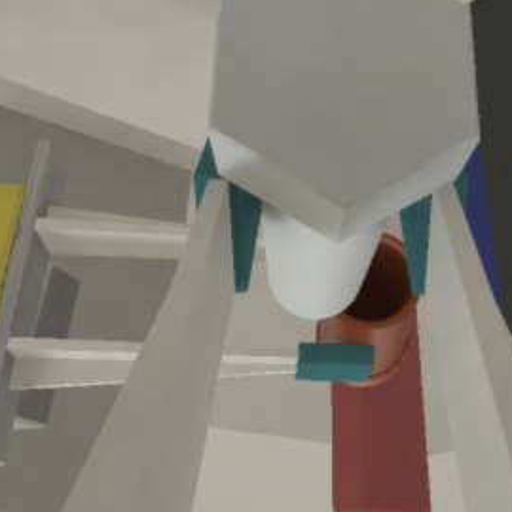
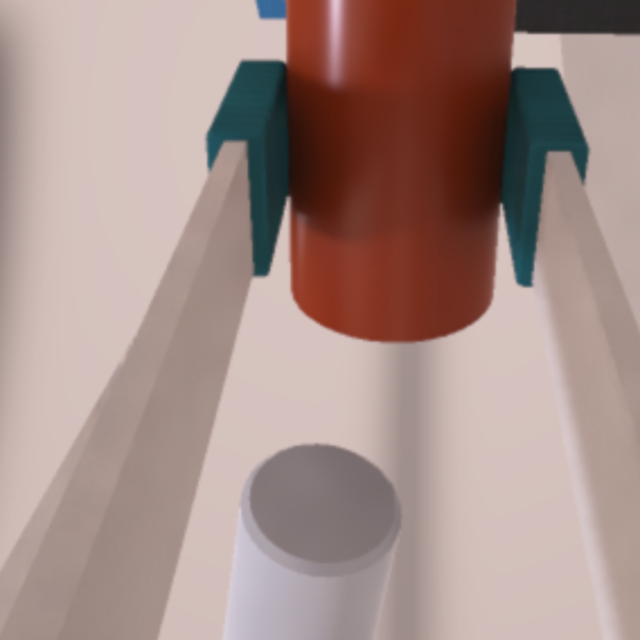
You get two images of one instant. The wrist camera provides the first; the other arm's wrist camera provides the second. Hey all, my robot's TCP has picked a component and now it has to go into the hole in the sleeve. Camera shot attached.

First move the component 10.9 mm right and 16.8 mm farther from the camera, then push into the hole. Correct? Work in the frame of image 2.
No. Swing the component's rear end 8 deg right and 3 deg closer to the camera, pivoting on its tip. Then make that move, and guide it straight in.
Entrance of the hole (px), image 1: [369, 278]
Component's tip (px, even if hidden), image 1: [315, 273]
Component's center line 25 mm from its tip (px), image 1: [318, 249]
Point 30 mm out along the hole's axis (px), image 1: [374, 240]
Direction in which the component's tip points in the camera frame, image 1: [-0.04, 0.39, 0.92]
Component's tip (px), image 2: [322, 499]
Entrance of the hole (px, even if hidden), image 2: [392, 283]
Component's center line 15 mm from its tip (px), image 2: [311, 563]
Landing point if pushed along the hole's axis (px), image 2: [322, 341]
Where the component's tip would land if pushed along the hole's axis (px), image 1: [316, 307]
